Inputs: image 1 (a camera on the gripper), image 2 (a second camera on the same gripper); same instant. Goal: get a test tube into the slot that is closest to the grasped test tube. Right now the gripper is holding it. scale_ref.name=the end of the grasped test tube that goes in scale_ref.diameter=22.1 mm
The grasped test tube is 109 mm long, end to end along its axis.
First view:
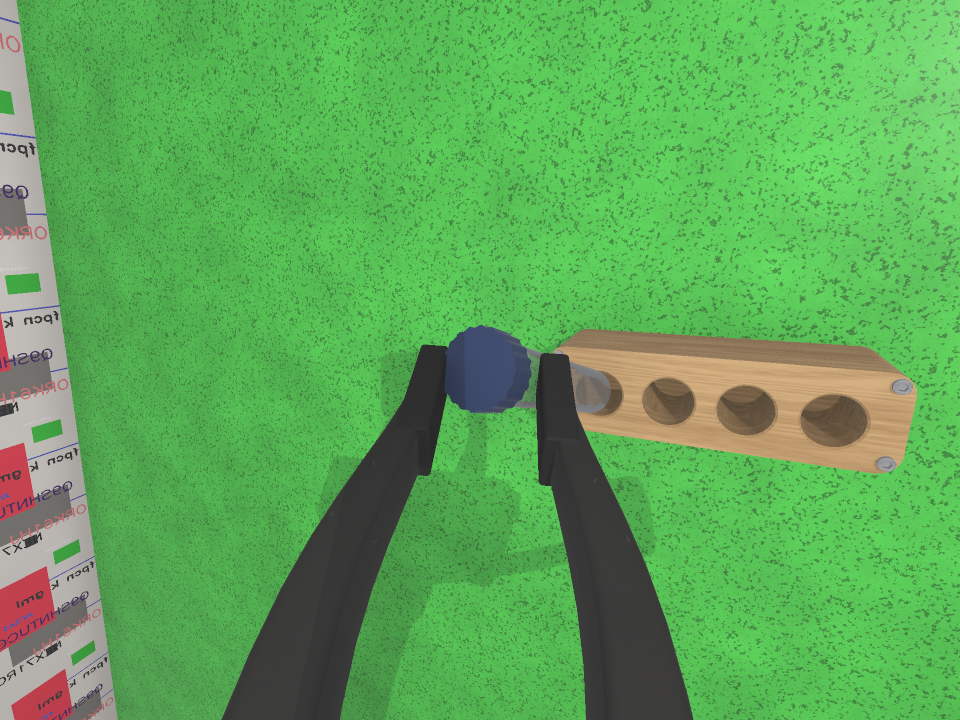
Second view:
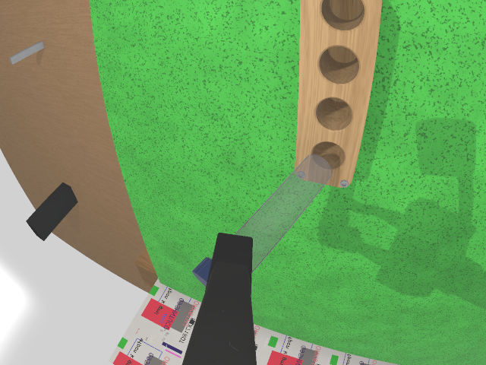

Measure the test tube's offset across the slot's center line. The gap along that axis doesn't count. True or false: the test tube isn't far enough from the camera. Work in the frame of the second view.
False

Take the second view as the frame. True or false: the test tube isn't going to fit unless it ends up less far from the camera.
True

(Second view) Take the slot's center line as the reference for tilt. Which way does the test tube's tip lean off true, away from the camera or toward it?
Toward

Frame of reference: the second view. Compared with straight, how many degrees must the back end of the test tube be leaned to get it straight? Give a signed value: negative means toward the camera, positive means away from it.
-9.5°

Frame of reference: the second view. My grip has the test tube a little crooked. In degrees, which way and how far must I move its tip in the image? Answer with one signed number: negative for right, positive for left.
19.2°

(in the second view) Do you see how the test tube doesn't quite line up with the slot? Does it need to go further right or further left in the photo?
It needs to go further right.

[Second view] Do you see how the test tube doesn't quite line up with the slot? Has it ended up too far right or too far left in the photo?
It's ended up too far left.

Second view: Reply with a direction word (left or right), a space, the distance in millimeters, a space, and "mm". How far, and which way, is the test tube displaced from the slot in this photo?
left 4.6 mm
